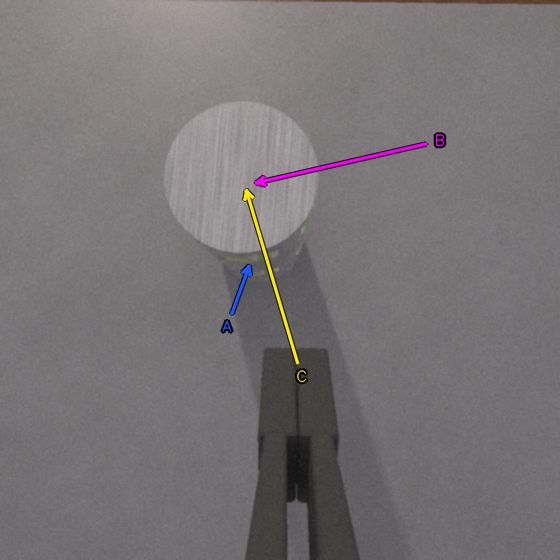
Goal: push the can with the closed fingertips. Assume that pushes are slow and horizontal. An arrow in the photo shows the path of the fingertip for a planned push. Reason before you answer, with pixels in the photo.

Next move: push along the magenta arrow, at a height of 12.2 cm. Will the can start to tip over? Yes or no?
Center of mass: (253, 217)
Path: (426, 144) to (256, 182)
The push is 12.2 cm up, and the edge of the base is 2.6 cm past the center of mass.
Tipping takes table friction over about 0.2, and most tables have more.
Answer: Yes
